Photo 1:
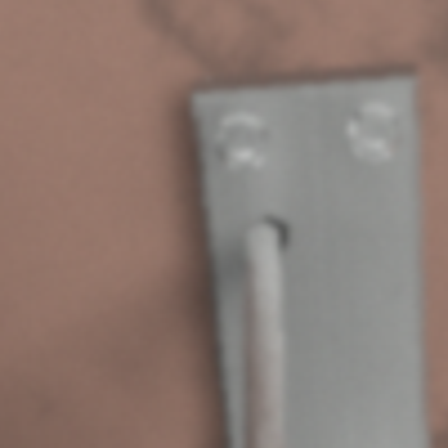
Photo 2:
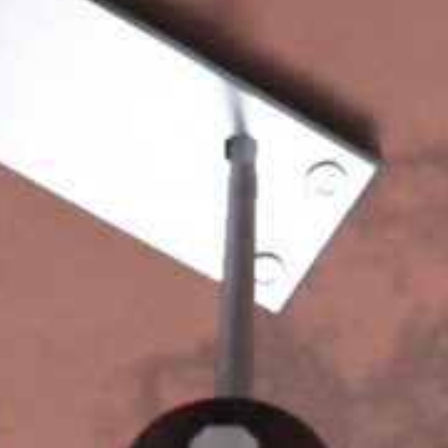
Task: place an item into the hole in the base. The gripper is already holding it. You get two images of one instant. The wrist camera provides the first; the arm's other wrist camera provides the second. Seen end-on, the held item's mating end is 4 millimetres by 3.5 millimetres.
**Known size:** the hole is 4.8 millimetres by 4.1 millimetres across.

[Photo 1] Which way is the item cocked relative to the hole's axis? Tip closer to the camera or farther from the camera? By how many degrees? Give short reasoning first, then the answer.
Tip at (262, 236)
50 mm back along its center line: (263, 437)
If it were straight, that would be at (262, 429)
The difference has a component of 8.1 px farther from the camera
At about 8.93 px/mm, that's 8.1 / 8.93 = 0.9 mm
Its back end leans asin(0.9 / 50) = 1° that way, so its tip points closer to the camera
Answer: 1° closer

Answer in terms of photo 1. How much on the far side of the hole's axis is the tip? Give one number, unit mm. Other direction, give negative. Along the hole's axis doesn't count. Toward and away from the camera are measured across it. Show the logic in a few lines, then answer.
Photo 1: tip at (262, 236), hole at (269, 236)
Photo 2: tip at (244, 145), hole at (240, 149)
Let g be the gap along the axis, d the offset away from photo 1's camera, and s the offset to the right in photo 1
s ≈ -0.9 mm
In photo 1 it looks 0.0 mm out along the axis: 0.37 g + 0.93 d = 0.0
In photo 2 it looks -0.6 mm out along the axis: 0.39 g - 0.52 d + 0.76 s = -0.6
Solving: g = 0.1 mm, d = -0.1 mm
Answer: -0.1

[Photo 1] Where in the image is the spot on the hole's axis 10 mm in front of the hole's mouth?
(269, 269)

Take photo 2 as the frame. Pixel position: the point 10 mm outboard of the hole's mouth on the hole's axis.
(240, 181)

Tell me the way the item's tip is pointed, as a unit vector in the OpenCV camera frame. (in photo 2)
[0.01, -0.59, 0.81]

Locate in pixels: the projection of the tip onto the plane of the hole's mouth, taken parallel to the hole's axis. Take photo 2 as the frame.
(244, 144)

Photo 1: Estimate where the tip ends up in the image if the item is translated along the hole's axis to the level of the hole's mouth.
(262, 235)
